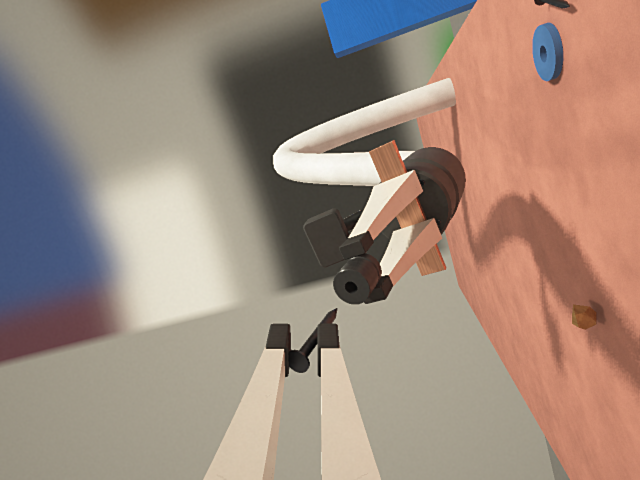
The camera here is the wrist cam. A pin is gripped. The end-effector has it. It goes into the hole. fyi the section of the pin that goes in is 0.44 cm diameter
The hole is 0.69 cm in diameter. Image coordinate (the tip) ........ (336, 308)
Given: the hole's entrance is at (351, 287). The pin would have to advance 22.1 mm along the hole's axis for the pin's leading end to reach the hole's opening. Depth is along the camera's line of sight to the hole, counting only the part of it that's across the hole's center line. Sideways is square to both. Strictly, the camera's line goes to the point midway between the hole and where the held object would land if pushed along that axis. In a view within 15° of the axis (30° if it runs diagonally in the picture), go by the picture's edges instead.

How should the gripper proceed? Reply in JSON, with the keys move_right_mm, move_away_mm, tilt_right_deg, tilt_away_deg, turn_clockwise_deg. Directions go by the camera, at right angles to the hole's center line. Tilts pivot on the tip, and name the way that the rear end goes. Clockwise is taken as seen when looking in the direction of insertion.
{"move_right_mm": -0.6, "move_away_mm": 0.8, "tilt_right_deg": 0, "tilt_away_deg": 0, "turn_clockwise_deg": 0}
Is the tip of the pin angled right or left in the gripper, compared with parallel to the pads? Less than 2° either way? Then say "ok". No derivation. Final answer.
Right
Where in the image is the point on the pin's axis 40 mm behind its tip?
(298, 360)
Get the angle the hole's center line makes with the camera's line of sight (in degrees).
34°
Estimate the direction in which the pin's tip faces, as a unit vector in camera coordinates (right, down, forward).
[0.39, -0.36, 0.85]
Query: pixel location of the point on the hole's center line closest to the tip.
(335, 308)
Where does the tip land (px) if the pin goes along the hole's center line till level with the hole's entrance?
(352, 287)
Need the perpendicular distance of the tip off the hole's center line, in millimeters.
1.0 mm
